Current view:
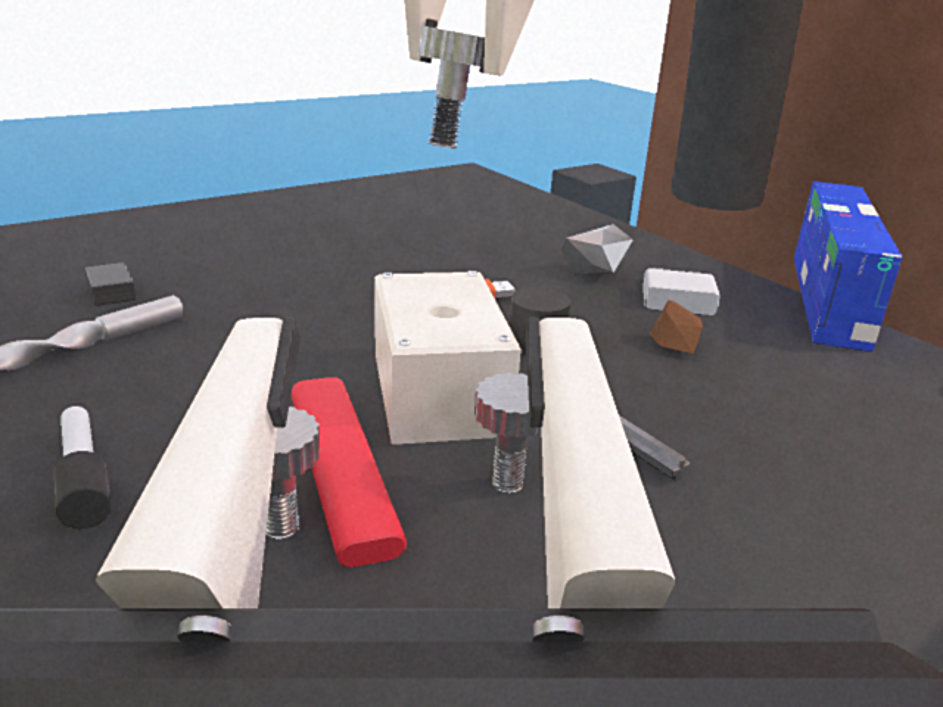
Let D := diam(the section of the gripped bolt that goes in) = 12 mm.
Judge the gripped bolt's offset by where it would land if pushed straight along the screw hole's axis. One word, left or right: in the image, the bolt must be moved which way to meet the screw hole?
right
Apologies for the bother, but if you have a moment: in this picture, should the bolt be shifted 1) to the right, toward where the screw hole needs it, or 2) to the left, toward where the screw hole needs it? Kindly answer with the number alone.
1
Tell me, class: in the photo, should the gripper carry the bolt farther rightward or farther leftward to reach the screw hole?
It should carry it farther rightward.
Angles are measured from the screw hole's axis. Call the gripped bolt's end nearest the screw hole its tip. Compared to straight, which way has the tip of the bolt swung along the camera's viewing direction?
Toward the camera
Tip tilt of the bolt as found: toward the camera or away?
As found, the tip is tilted 8° toward the camera.
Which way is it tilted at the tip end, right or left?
left
